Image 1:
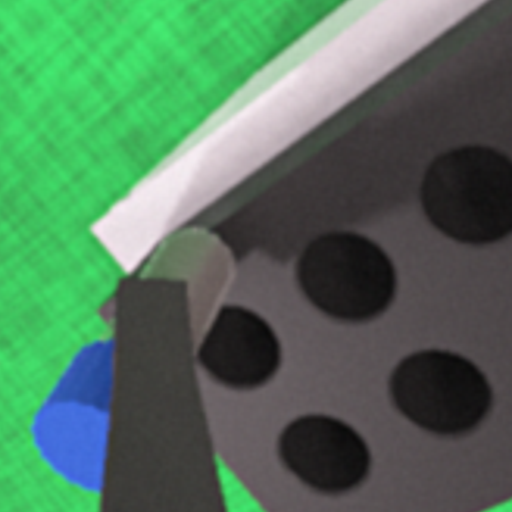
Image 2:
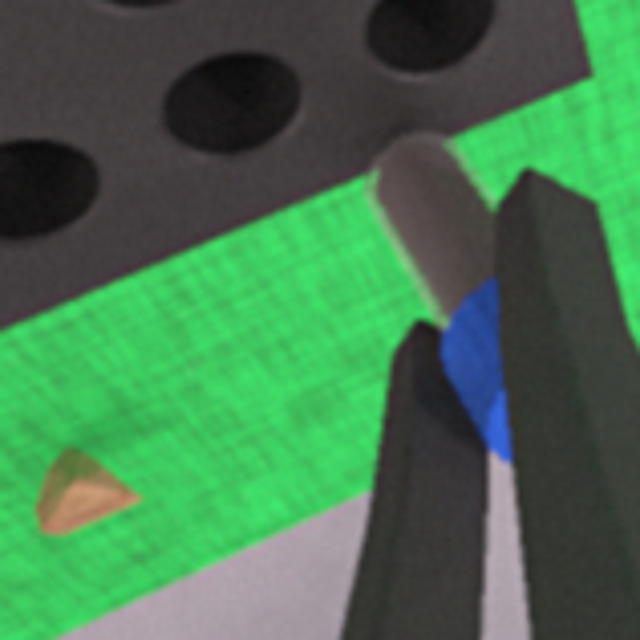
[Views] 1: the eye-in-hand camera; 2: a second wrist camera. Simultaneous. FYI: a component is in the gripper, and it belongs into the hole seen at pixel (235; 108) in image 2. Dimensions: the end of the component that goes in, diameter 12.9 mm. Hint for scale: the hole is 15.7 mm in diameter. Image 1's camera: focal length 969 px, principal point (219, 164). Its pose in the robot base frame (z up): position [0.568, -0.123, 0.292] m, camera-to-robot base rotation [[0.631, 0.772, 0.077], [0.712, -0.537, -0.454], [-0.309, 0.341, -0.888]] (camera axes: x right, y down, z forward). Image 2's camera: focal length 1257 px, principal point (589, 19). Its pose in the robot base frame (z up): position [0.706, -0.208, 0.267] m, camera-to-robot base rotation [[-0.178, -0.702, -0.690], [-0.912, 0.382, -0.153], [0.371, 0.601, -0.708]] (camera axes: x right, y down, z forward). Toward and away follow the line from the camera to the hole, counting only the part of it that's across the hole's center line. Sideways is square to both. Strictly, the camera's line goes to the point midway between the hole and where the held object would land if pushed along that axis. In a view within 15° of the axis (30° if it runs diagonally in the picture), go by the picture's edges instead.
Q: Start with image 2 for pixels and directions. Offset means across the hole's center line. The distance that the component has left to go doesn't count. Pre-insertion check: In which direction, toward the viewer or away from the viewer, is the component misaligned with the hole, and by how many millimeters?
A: Away from the viewer, 15.2 mm
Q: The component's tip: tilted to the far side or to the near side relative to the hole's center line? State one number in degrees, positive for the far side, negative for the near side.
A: 7.9
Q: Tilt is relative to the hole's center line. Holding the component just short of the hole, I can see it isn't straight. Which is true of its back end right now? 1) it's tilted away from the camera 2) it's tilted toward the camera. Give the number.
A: 2
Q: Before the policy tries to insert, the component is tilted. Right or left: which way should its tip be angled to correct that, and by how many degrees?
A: Right, 6.7 degrees
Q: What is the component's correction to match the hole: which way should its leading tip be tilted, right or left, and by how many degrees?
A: Right, 6.7 degrees
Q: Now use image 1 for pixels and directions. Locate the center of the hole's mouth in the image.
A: (344, 278)
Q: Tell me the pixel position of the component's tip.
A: (199, 258)
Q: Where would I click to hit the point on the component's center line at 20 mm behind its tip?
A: (153, 338)
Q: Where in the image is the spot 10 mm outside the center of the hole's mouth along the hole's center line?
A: (332, 308)
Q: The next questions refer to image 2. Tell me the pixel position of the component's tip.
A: (411, 172)
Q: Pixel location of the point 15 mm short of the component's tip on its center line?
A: (457, 244)
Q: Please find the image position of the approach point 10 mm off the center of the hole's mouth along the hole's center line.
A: (250, 168)
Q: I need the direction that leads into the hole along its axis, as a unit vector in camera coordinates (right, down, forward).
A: [-0.37, -0.60, 0.71]
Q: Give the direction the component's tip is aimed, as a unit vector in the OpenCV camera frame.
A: [-0.46, -0.45, 0.76]
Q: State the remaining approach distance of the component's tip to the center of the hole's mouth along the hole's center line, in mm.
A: 4.6 mm
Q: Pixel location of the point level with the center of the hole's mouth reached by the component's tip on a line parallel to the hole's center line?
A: (402, 147)
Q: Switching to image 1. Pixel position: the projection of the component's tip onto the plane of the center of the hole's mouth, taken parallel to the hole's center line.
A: (208, 246)
